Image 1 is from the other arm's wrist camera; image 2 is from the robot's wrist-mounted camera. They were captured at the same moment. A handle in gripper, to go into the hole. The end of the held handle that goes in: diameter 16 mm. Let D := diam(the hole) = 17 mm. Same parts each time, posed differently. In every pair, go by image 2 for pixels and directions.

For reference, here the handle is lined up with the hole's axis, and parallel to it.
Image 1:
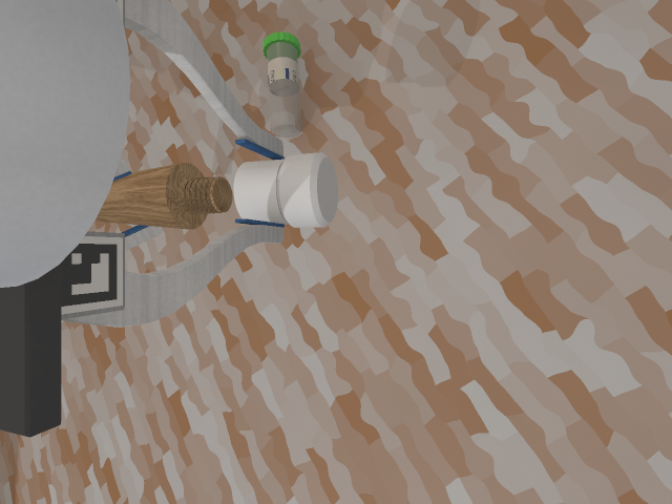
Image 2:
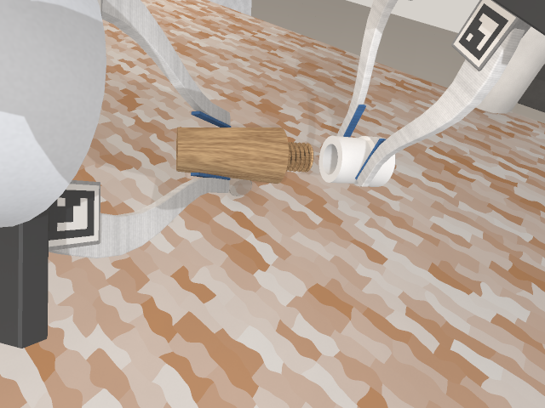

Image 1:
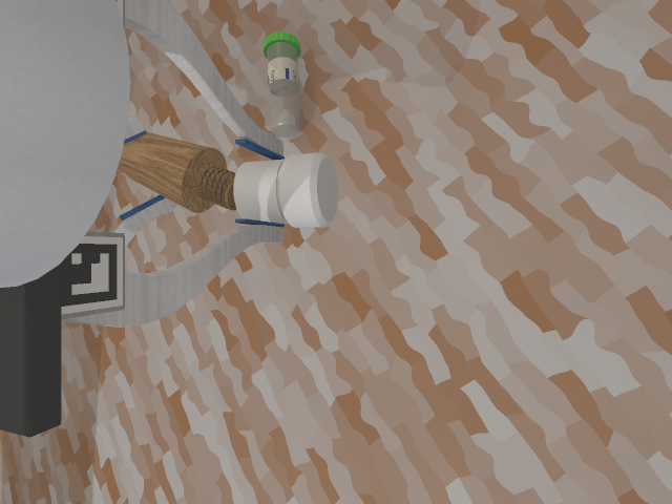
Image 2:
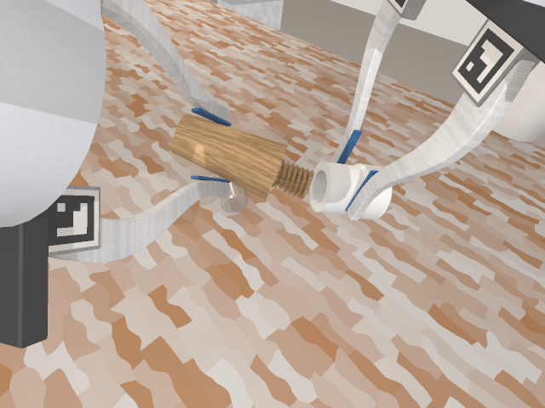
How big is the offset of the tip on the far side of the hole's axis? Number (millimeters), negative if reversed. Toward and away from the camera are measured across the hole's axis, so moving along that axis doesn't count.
0.4

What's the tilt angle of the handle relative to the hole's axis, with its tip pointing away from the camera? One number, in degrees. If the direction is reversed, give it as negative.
-14

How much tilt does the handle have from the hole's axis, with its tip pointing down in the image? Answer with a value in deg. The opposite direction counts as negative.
16

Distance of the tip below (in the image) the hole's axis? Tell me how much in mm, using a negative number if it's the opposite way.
0.0
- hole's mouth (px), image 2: x=319, y=186

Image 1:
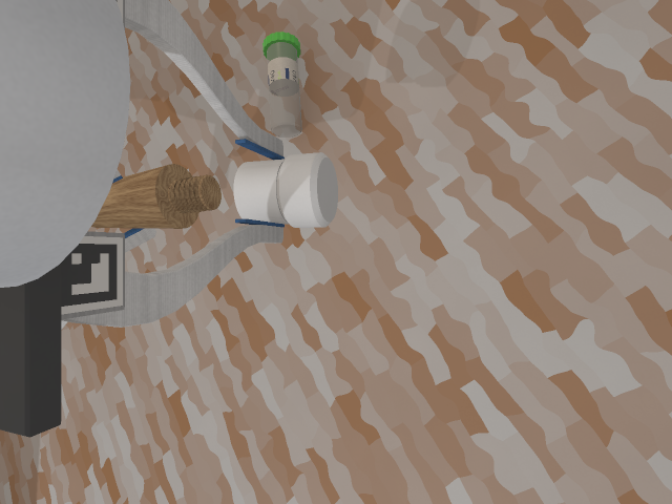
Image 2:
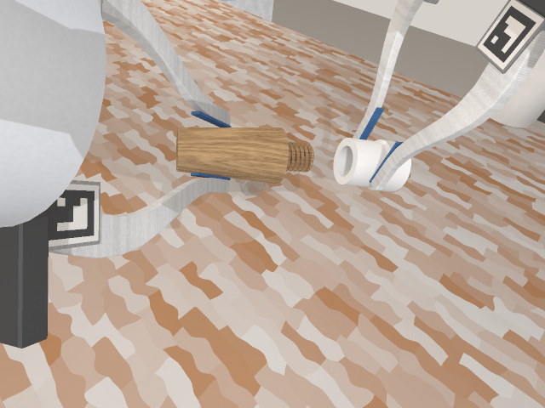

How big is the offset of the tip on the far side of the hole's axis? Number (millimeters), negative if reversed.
2.7

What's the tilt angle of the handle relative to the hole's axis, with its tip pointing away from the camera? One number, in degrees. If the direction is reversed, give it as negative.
2

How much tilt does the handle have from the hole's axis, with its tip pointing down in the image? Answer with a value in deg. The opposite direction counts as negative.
-3

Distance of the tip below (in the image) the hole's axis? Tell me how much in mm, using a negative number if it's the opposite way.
0.6
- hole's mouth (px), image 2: x=344, y=161

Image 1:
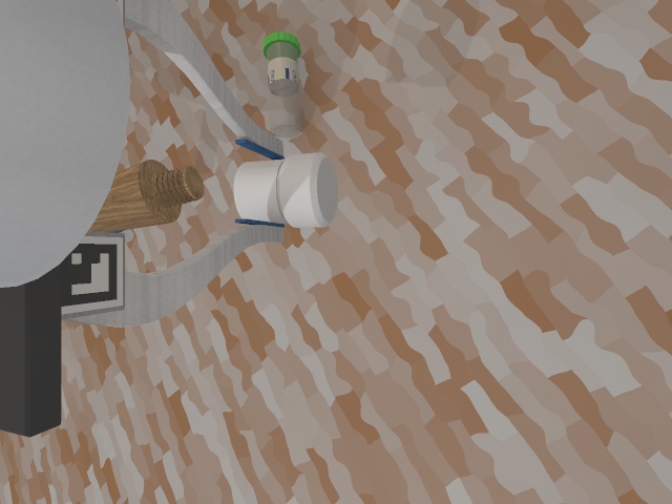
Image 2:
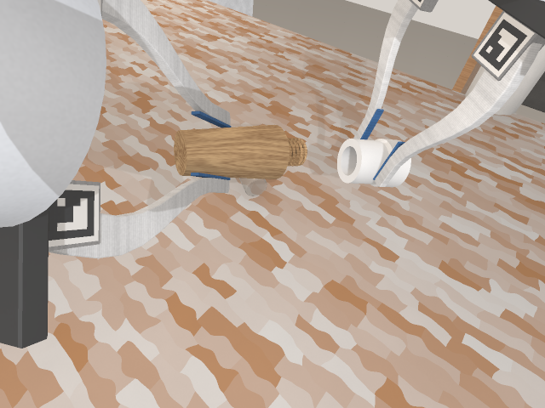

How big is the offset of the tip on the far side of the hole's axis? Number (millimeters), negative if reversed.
5.8

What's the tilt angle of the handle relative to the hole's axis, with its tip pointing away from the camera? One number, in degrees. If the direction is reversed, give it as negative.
13

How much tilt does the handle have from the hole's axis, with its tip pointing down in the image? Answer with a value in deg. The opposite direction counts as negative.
-4

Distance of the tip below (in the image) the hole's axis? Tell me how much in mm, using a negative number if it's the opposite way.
-3.1
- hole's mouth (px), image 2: x=348, y=160
